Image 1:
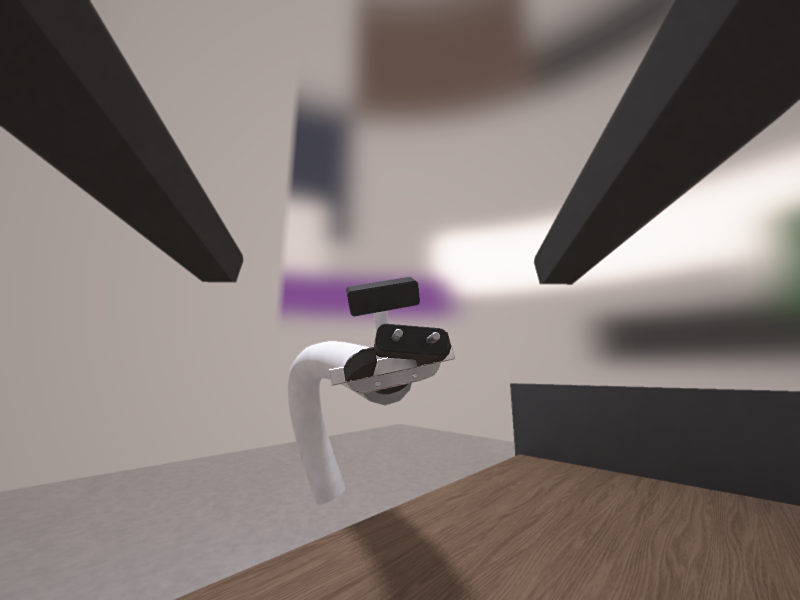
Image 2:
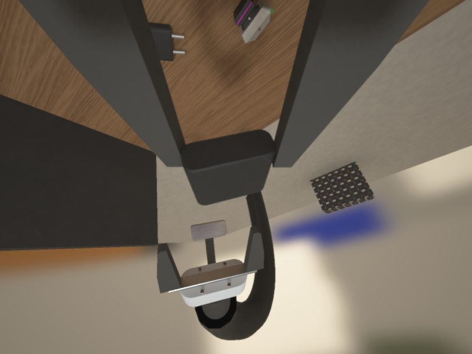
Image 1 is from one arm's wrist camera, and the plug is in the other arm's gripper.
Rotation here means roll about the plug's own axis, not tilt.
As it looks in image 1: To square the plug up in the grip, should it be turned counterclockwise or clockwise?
counterclockwise
